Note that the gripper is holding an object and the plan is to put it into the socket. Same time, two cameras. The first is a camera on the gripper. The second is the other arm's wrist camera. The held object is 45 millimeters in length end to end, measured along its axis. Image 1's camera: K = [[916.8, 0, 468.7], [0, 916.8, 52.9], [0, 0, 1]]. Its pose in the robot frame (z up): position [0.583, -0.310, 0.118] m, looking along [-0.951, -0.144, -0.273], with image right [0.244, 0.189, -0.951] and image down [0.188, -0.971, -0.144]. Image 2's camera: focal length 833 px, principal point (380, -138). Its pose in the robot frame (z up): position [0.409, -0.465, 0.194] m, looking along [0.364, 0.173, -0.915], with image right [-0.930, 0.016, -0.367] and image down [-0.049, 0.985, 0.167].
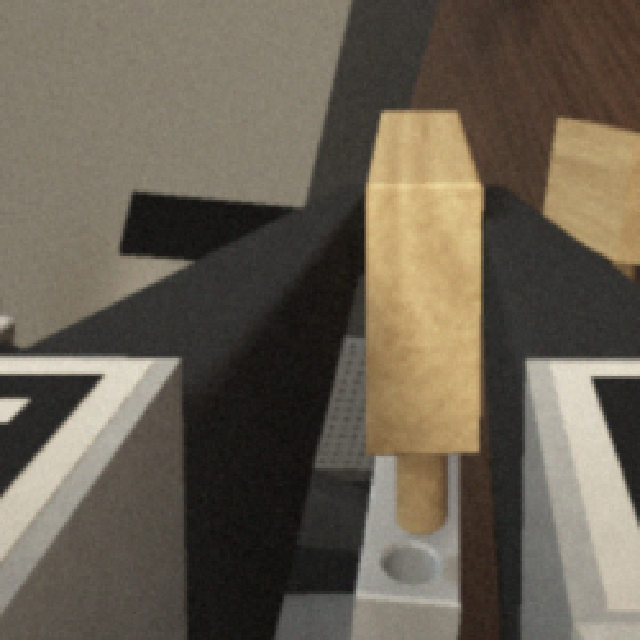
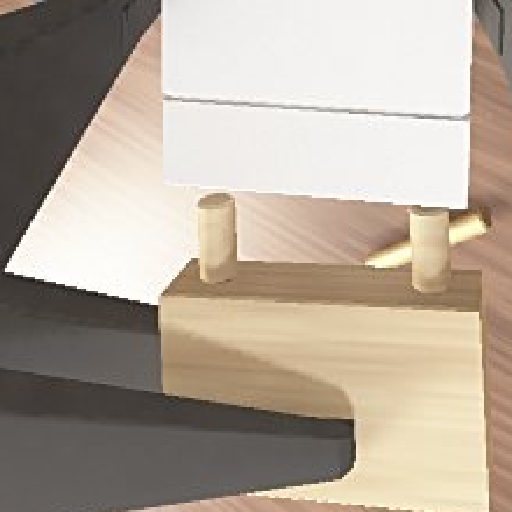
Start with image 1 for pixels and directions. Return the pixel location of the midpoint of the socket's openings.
(417, 471)

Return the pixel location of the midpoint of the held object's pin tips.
(420, 446)

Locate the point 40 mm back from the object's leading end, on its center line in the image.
(422, 175)

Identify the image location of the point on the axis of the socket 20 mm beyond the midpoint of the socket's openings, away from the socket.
(431, 344)

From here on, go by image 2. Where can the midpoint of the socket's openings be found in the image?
(319, 178)

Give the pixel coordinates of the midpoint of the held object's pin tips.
(319, 201)

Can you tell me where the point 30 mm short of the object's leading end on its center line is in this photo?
(327, 383)

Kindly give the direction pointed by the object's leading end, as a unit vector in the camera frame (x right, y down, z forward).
[-0.05, -1.00, 0.01]

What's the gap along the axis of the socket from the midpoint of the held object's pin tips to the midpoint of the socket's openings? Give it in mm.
4.0 mm

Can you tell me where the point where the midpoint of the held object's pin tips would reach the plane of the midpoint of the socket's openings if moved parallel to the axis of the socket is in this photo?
(319, 178)

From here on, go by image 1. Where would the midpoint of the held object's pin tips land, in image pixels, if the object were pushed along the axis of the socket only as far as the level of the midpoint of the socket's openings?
(417, 471)

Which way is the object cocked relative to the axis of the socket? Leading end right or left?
Right

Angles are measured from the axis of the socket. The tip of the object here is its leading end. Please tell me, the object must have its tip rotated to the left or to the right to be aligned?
To the left.

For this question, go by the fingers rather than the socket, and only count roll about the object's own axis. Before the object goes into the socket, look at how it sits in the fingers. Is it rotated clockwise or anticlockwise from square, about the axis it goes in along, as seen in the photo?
It's rotated anticlockwise from square.

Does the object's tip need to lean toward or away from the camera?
It needs to lean away from the camera.

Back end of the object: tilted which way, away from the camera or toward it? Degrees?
Away from the camera, 4°

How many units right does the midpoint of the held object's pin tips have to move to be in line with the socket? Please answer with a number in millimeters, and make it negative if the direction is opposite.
0.0

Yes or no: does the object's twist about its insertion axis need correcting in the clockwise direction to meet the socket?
Yes

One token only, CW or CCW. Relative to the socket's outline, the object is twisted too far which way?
CCW

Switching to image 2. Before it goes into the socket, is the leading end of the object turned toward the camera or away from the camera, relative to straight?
away

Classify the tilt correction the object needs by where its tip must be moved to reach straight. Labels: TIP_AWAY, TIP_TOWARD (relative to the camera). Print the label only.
TIP_TOWARD
